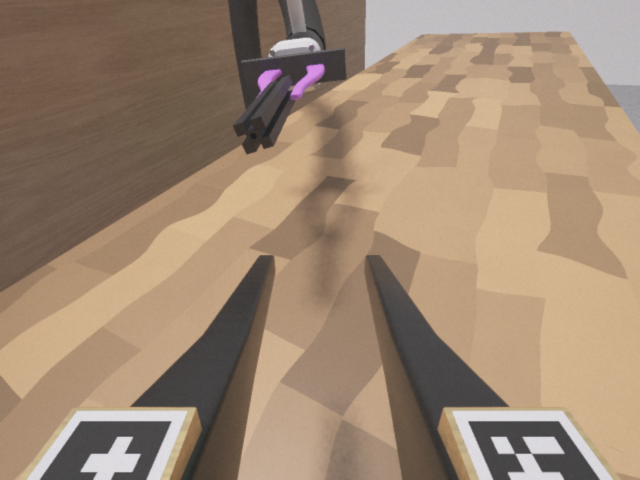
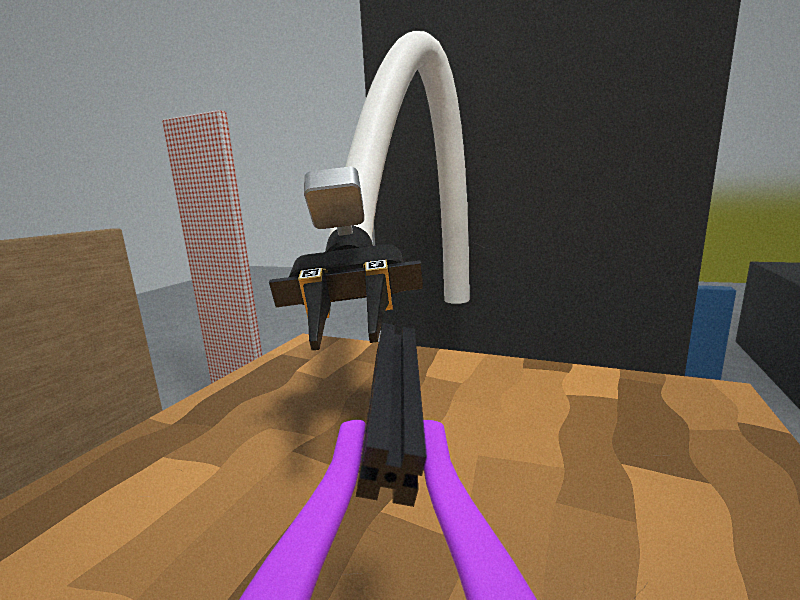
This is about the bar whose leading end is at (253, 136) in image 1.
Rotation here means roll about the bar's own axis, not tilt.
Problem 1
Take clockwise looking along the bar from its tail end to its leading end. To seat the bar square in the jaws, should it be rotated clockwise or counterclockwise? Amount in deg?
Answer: counterclockwise, 12 deg

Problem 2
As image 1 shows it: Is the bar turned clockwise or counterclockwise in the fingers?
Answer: counterclockwise

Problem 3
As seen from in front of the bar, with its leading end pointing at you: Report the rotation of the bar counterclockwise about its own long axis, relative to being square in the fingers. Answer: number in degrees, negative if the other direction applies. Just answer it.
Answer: 12

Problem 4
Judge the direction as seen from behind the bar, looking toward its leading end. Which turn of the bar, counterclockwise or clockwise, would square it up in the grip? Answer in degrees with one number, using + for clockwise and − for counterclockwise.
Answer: -12
